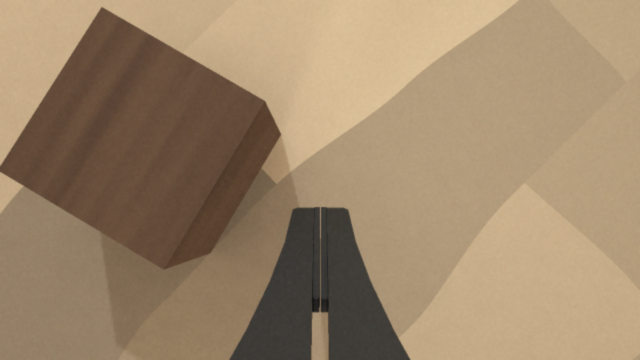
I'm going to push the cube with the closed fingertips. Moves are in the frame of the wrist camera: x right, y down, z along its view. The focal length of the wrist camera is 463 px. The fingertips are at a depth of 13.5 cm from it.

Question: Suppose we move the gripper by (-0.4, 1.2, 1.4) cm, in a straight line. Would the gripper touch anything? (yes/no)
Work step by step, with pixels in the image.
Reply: Path of the gripper's tip: (320, 213) to (308, 247)
Height above the table: 2.8 cm to 1.3 cm
Nothing is in the way.
Answer: no
